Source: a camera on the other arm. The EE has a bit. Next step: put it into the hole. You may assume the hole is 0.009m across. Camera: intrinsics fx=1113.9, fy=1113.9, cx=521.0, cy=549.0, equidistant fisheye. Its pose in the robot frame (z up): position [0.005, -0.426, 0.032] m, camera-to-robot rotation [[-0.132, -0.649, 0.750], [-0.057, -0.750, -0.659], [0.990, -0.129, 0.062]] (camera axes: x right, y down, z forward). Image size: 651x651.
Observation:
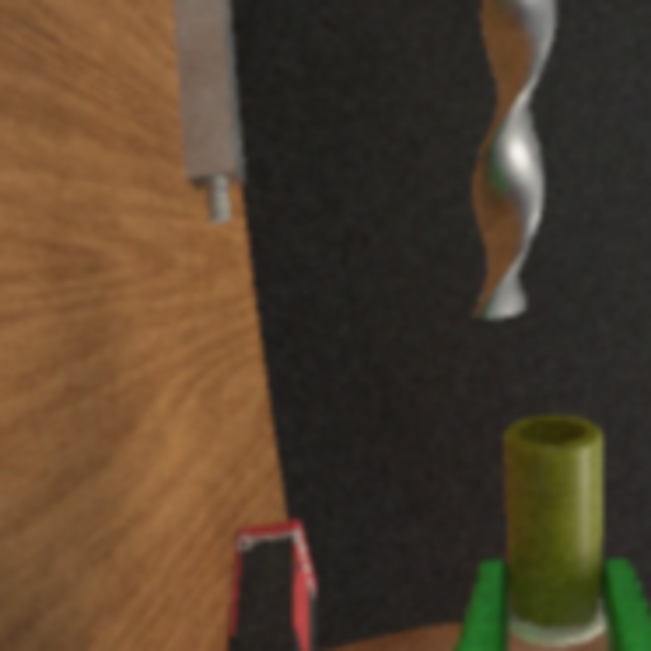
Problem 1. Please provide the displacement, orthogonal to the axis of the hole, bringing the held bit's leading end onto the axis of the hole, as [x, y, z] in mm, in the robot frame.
[0.2, -0.4, 6.2]
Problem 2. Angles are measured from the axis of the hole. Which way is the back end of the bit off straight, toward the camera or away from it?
Toward the camera, by 4°.
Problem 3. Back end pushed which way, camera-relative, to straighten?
Away from the camera.
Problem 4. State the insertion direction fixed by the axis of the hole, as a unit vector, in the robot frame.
[-0.24, -0.97, -0.06]
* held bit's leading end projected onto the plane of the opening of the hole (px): (504, 435)
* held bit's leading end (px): (500, 310)
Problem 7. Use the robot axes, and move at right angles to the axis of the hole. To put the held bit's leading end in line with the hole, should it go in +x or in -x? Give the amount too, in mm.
+x, 0.2 mm
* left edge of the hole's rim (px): (517, 432)
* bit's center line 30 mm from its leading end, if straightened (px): (492, 64)
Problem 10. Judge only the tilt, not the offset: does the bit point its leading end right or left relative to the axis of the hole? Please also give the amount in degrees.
left, 5°
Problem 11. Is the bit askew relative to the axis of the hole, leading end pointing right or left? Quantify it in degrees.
left, 5°
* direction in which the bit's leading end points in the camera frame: [-0.06, 0.85, 0.52]
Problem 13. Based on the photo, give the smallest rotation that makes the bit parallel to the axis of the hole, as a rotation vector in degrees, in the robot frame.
[-4, 1, -5]
